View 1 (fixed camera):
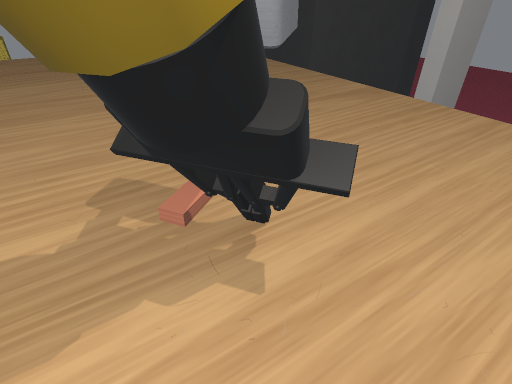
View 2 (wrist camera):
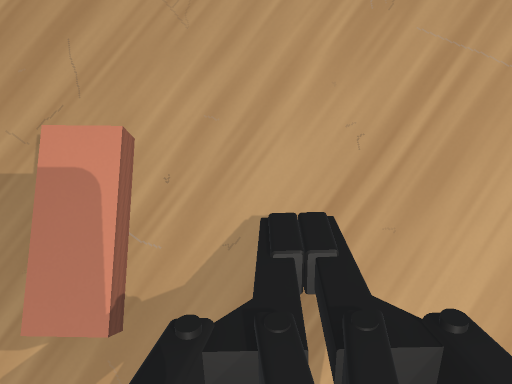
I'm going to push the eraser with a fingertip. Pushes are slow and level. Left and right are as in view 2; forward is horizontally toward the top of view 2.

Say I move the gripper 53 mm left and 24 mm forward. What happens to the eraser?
It slides, and turns counterclockwise by about 30° (seen from above).
